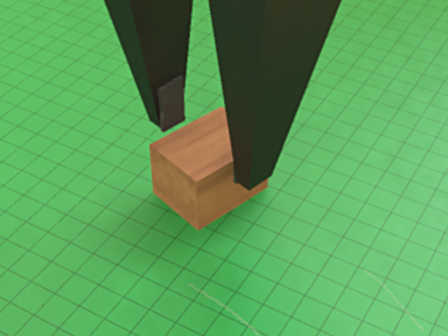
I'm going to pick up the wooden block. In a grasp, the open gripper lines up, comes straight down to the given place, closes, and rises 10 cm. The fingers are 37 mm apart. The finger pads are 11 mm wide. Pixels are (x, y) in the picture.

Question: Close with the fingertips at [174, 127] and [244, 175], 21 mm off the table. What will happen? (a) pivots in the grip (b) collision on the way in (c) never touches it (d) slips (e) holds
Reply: e
